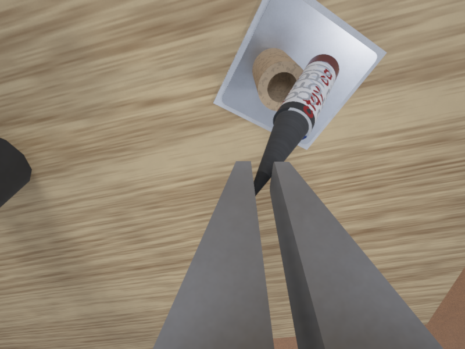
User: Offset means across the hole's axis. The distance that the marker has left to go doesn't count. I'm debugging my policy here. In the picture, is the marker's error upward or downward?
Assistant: Upward
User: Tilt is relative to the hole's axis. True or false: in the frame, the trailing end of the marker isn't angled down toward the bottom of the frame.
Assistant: False
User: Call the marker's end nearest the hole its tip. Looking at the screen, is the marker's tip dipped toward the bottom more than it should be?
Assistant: No
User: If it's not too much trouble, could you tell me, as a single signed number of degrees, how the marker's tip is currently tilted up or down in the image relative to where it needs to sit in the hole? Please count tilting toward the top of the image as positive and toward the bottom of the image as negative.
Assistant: +15°
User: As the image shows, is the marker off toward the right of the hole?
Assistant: Yes
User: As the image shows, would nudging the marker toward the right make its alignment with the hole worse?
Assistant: Yes
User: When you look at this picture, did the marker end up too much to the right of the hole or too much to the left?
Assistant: right
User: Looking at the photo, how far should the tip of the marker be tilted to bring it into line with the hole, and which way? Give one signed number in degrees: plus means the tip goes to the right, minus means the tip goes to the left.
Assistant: -28°
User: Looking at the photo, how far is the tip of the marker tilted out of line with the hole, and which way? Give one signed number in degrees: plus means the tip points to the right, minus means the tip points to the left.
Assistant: 28°
